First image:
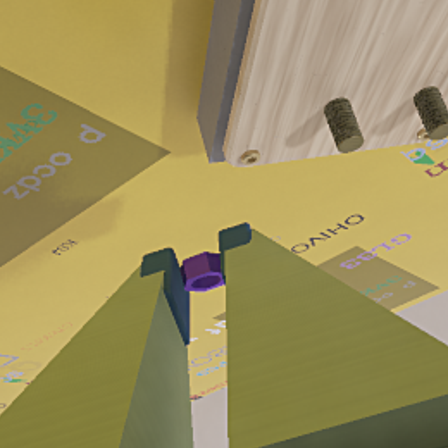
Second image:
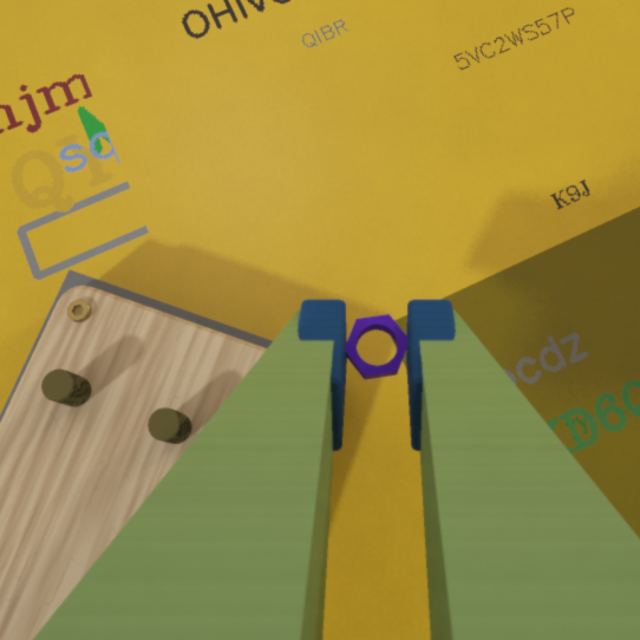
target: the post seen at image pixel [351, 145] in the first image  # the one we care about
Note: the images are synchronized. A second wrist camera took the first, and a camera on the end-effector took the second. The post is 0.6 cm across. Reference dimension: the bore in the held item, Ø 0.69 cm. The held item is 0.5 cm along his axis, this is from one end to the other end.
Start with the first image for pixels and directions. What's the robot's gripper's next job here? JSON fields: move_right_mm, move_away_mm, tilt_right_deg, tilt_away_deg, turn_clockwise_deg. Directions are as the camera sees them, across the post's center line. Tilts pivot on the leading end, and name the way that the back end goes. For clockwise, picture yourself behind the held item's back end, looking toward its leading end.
{"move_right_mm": 38.0, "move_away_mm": -11.6, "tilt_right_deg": 1, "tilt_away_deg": 0, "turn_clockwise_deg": 0}

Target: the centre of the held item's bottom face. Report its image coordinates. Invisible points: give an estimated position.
[201, 261]

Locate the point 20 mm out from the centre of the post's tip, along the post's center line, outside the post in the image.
[381, 228]

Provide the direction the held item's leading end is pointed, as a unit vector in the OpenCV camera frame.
[-0.21, -0.90, 0.37]

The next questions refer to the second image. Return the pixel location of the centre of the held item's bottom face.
[376, 349]

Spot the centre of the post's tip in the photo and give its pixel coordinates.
[163, 423]

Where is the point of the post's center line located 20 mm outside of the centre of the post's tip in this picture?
[132, 413]

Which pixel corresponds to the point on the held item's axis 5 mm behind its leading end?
[377, 344]

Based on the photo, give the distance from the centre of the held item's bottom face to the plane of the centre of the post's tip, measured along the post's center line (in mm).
9.9 mm

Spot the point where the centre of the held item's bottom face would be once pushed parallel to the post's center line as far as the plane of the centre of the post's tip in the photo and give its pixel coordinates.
[376, 358]

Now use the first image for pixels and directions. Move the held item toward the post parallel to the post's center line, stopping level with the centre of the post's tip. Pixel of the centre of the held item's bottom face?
[191, 223]

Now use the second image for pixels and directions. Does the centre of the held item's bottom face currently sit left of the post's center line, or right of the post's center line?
Right

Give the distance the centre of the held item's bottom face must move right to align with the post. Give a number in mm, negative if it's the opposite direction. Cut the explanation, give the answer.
-38.0
